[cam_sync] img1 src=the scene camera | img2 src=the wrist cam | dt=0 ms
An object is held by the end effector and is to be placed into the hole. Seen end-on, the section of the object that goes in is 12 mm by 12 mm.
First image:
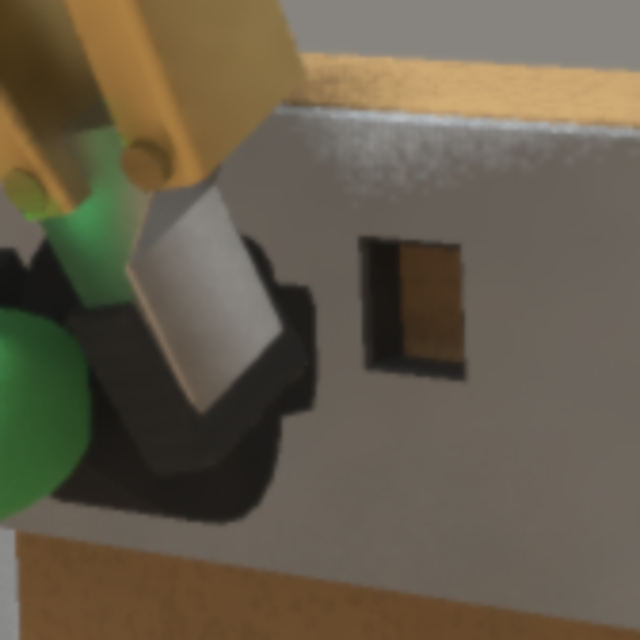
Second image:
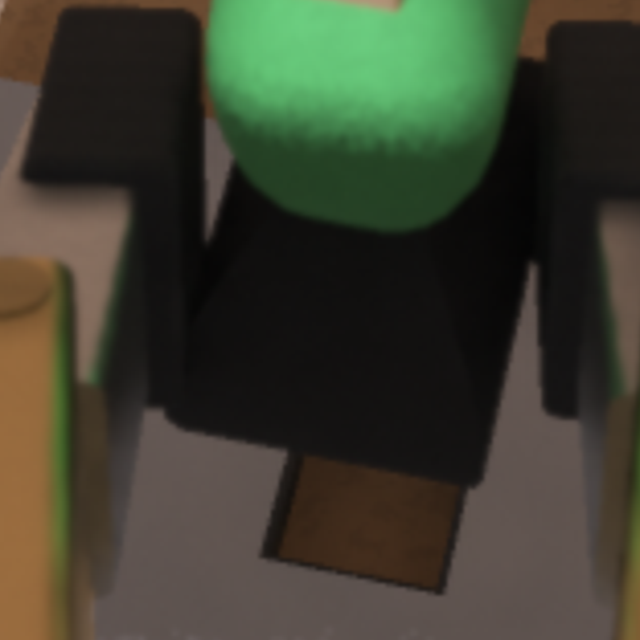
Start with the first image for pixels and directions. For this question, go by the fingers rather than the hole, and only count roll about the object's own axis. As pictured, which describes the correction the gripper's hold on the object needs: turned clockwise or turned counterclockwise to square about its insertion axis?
It needs to be turned counterclockwise.
